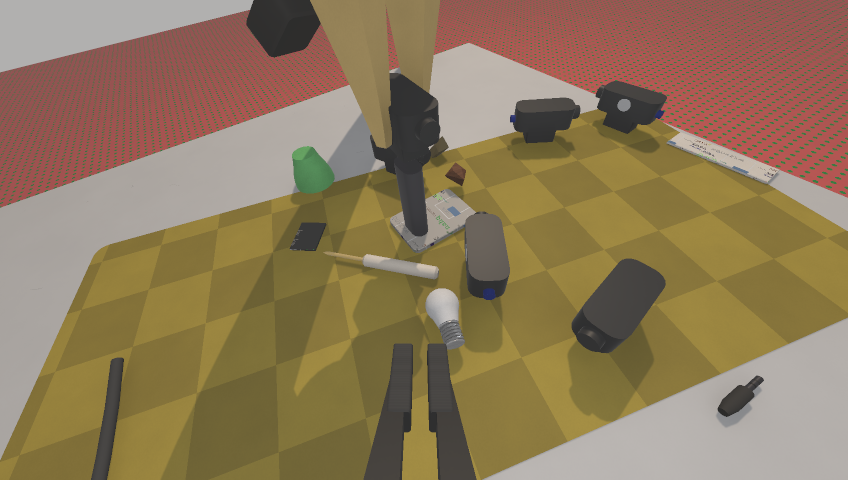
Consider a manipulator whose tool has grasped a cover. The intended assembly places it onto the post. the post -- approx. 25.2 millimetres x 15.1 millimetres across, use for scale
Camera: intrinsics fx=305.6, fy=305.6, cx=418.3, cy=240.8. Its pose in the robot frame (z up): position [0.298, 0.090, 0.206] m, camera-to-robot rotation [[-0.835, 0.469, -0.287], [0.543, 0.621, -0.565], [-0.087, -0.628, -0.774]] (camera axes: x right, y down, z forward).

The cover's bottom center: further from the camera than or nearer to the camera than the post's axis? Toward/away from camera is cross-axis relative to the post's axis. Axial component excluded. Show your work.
Bottom at (406, 148), post at (407, 164)
Gap along the axis ≈ 11.4 mm
Pushed straight on, it lands at (408, 161)
Its miss has a component of 2.4 px further from the camera
Scale that way ≈ 0.85 px/mm
Offset = 2.4 / 0.85 = 2.8 mm
=> further

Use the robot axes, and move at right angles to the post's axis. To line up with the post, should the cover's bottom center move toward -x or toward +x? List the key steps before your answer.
Move to the right ≈ -0.9 mm, along [-0.89, 0.45, 0.00]
Move further from the camera ≈ -2.8 mm, along [-0.45, -0.89, 0.00]
x: -0.9 × -0.89 + -2.8 × -0.45 = 2.1 mm
=> +x

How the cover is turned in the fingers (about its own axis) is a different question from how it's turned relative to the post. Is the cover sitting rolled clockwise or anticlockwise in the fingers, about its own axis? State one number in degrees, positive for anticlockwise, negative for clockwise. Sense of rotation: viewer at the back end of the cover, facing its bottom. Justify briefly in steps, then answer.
Across its bottom, its midline runs from (394, 153) to (419, 143)
Square in the fingers, that would run from (399, 155) to (414, 140)
So it's rolled about 30° clockwise
=> -30

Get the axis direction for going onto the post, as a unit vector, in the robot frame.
[0.00, 0.00, -1.00]

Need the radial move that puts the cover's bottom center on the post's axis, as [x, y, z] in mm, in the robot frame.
[2.0, 2.1, 0.0]

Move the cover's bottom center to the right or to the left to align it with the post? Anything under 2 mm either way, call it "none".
none

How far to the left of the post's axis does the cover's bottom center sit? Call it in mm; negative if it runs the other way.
-0.9

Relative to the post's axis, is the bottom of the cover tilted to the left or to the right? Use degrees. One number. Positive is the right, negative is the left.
0

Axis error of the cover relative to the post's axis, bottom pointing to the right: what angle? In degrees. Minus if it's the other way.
0

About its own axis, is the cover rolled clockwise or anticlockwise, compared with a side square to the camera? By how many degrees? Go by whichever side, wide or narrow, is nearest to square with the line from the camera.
24° anticlockwise

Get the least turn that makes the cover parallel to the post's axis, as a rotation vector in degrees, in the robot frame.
[0, 0, 0]

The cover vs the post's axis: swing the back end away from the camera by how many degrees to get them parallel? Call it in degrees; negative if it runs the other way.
0

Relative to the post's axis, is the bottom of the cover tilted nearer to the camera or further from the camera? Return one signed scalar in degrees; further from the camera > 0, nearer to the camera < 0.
0

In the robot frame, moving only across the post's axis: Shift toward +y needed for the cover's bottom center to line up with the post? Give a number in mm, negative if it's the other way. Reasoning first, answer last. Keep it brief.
Move to the right ≈ -0.9 mm, along [-0.89, 0.45, 0.00]
Move further from the camera ≈ -2.8 mm, along [-0.45, -0.89, 0.00]
y: -0.9 × 0.45 + -2.8 × -0.89 = 2.1 mm
=> 2.1
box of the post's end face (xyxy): [393, 154, 422, 174]
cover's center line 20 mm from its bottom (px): (403, 121)
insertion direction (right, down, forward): [0.09, 0.63, 0.77]
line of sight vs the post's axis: 54°
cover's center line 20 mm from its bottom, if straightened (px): (403, 121)
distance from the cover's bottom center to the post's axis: 2.9 mm
